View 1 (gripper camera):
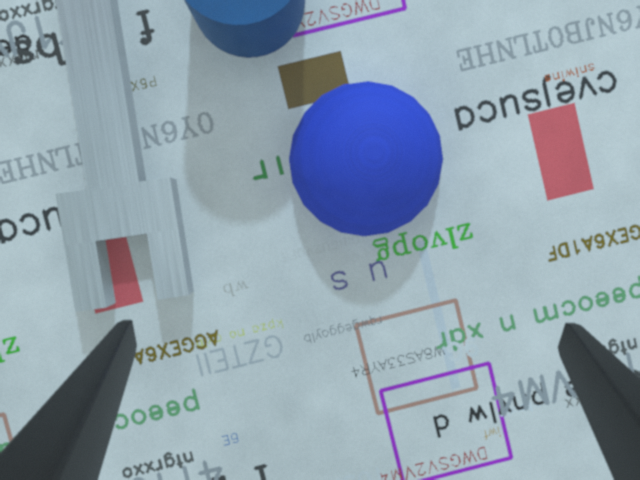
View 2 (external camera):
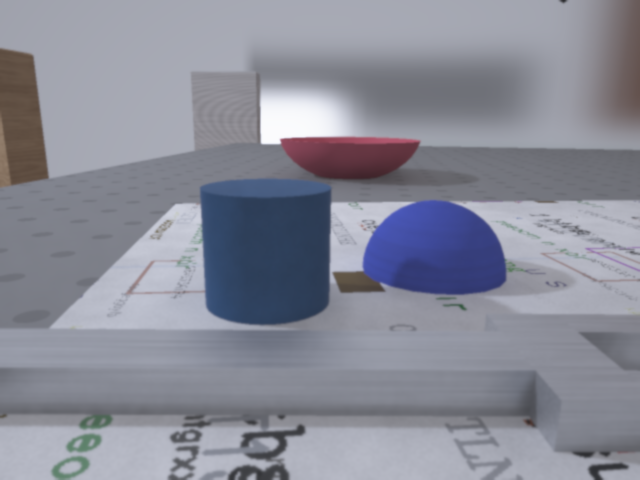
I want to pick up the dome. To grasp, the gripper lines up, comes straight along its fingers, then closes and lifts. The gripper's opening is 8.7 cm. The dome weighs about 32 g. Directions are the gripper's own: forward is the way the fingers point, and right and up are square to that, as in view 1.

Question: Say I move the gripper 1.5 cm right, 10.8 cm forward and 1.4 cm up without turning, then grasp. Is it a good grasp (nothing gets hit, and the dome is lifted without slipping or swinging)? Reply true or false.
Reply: false

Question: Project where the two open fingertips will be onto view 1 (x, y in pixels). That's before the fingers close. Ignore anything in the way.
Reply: [248, 91] and [500, 96]

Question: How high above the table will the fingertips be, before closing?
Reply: 2.5 cm
